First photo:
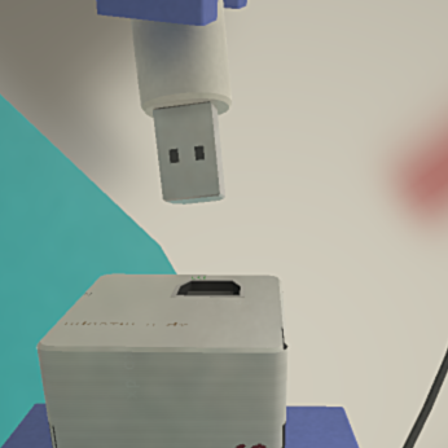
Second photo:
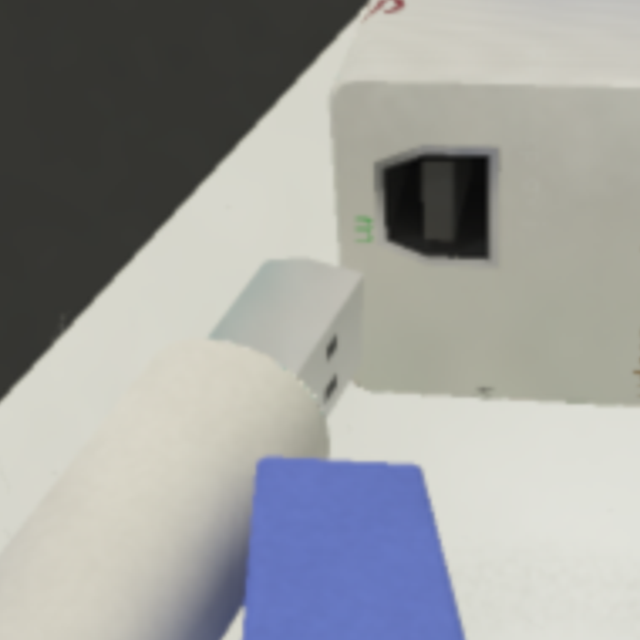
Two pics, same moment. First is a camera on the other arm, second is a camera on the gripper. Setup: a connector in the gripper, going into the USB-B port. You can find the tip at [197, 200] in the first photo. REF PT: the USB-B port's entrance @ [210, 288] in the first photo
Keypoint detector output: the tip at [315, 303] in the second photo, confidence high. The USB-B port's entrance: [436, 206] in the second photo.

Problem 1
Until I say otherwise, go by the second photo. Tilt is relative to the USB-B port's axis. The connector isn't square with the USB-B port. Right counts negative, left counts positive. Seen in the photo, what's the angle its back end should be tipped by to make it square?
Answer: -10°
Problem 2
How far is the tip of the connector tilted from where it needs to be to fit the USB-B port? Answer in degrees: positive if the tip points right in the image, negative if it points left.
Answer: +10°
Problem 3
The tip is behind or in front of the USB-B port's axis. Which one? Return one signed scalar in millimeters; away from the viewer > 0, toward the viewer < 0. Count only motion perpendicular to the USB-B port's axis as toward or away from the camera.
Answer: 4.2
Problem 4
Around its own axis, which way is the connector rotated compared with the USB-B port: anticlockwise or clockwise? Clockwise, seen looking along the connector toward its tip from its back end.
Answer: Clockwise
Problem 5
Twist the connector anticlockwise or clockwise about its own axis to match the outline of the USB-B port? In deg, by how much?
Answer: Anticlockwise, 6°
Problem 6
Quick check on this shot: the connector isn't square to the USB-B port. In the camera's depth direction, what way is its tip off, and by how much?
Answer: Toward the camera, 9°
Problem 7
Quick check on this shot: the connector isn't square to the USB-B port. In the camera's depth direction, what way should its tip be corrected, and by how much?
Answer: Away from the camera, 9°
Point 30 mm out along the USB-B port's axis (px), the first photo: [203, 40]
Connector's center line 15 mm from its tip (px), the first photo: [185, 86]
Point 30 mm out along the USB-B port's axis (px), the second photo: [367, 452]
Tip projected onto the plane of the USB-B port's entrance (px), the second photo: [343, 228]
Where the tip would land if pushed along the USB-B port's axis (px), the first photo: [199, 275]
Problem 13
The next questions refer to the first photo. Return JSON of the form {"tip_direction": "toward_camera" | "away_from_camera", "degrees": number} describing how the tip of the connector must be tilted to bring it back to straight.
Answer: {"tip_direction": "away_from_camera", "degrees": 13}
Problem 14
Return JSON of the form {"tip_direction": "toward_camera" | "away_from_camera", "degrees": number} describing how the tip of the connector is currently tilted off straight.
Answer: {"tip_direction": "toward_camera", "degrees": 13}
